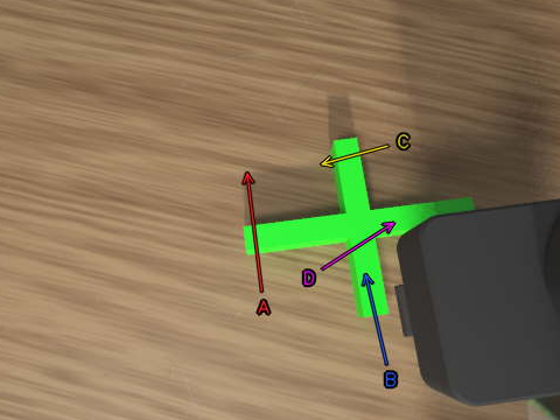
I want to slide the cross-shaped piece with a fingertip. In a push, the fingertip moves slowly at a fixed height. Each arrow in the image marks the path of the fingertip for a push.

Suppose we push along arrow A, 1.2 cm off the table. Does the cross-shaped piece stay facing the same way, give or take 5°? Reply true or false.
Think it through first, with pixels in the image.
The push goes from (261, 291) to (247, 173).
In the image, it goes mostly up.
The center of mass is at (357, 226).
The push's line passes left of the center of mass.
Pushing up, left of the center of mass, turns it clockwise.
Answer: false
